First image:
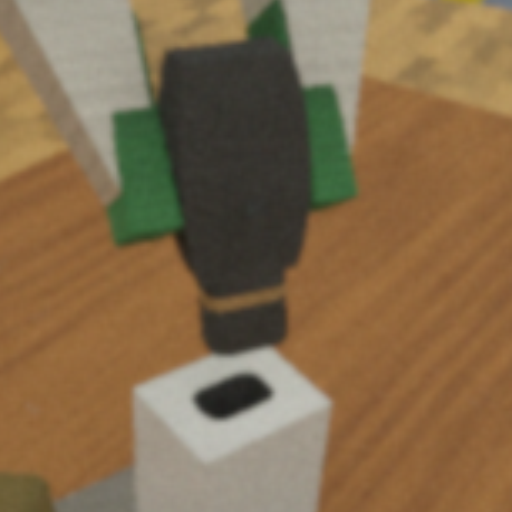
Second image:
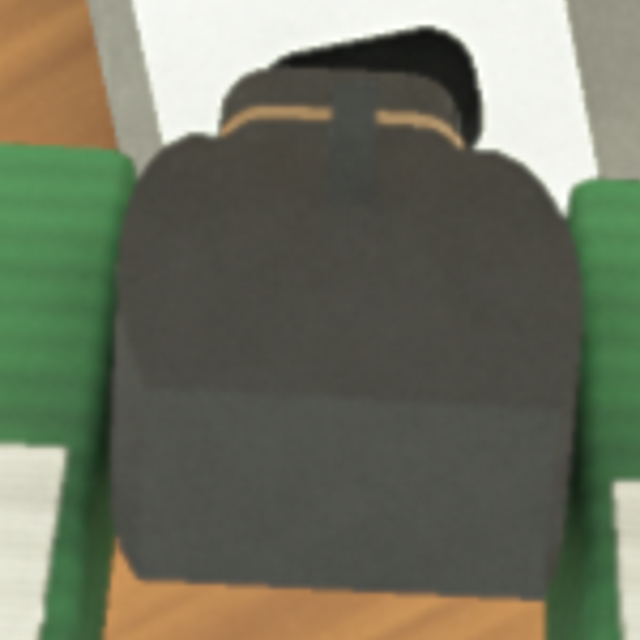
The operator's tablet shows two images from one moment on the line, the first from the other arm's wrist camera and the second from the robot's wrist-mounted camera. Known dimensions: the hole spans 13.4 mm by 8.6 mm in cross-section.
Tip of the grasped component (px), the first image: (244, 339)
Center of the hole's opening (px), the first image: (233, 395)
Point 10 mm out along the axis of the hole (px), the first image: (236, 348)
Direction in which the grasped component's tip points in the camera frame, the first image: [-0.01, 0.83, 0.56]
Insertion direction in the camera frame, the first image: [-0.12, 0.75, 0.65]
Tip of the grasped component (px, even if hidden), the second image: (337, 139)
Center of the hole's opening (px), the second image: (370, 109)
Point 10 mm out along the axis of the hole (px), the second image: (366, 131)
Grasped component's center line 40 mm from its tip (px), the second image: (345, 443)
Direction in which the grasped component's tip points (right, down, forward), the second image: [-0.01, -0.27, 0.96]
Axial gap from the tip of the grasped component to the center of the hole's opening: 11.1 mm
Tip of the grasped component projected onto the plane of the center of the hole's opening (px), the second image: (343, 114)
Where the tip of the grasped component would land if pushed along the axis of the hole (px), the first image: (241, 392)
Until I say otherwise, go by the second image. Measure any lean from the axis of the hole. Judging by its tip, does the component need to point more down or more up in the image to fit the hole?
down
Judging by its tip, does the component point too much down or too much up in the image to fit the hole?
up
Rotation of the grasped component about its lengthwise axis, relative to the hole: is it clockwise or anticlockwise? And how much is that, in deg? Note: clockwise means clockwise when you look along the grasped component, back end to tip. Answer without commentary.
Clockwise, 15°
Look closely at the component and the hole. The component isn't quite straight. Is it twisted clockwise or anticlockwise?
clockwise
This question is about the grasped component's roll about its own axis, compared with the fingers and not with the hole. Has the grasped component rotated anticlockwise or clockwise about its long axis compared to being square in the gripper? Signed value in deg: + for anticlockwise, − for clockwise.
0
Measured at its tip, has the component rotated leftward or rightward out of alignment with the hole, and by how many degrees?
Leftward, 2°
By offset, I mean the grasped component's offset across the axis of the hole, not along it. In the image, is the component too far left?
Yes
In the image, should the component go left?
No
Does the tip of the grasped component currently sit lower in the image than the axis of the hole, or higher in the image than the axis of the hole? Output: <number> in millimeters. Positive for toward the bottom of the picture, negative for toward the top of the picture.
0.3
